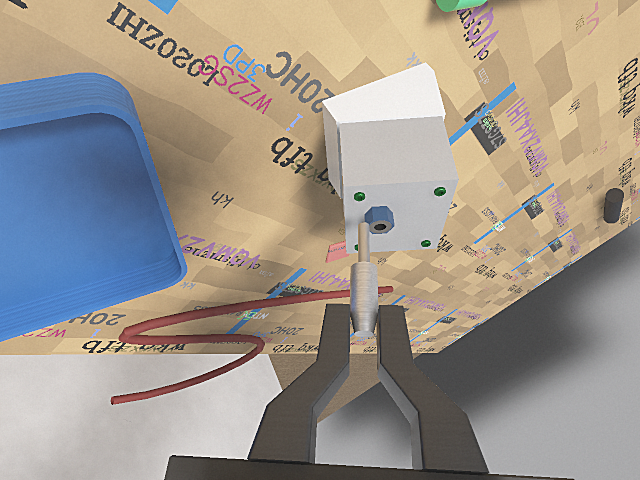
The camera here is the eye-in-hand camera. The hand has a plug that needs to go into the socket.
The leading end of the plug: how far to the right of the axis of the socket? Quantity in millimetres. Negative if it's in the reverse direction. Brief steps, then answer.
Tip at (363, 224), socket at (380, 227)
Gap along the axis ≈ 2.3 mm
Pushed straight in, it lands at (363, 219)
Its miss has a component of 16.0 px to the left
Scale that way ≈ 2.78 px/mm
Offset = 16.0 / 2.78 = 5.8 mm
Final answer: -5.8
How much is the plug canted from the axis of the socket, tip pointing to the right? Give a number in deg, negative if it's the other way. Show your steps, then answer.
Tip at (363, 224)
30 mm back along its center line: (363, 301)
If it were straight, that would be at (371, 302)
The difference has a component of 6.9 px to the left
At about 3.19 px/mm, that's 6.9 / 3.19 = 2.2 mm
Its back end leans asin(2.2 / 30) = 4° that way, so its tip points to the right
Final answer: 4
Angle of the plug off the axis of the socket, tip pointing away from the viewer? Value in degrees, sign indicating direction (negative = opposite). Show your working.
If it were straight, the plug would be seen about 56° from end-on
It's seen about 54° from end-on
Its back end leans 56 - 54 = 2° toward the viewer, so its tip points away from the viewer
Final answer: 2
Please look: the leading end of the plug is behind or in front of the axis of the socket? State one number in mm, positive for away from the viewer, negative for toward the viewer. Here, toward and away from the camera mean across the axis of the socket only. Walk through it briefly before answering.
Tip at (363, 224), socket at (380, 227)
Gap along the axis ≈ 2.3 mm
Pushed straight in, it lands at (363, 219)
Its miss has a component of 9.8 px toward the viewer
Scale that way ≈ 1.55 px/mm
Offset = 9.8 / 1.55 = 6.3 mm
Final answer: -6.3
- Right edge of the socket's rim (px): (386, 226)
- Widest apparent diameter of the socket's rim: 12 px
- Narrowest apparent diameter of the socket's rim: 7 px
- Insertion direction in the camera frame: [-0.02, -0.85, 0.53]
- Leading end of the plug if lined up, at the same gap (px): (380, 232)
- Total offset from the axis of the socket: 8.5 mm
